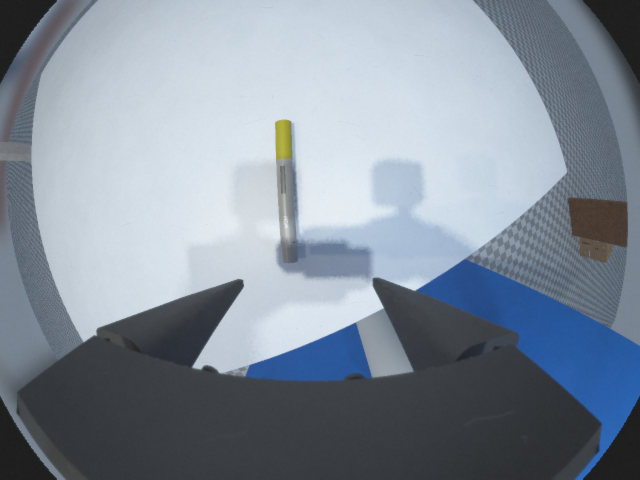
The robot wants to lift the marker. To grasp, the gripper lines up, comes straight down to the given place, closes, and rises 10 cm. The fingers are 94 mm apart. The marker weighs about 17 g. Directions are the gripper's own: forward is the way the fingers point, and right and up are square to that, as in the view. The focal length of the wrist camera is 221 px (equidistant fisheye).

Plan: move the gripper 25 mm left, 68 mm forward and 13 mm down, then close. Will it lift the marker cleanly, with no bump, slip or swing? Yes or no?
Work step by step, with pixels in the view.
Open fingertips: [243, 272] and [332, 272]
Their height above the table: 6 mm
Way in: clear.
Between the pads: nothing. They close 9 mm to the side of it.
Answer: No
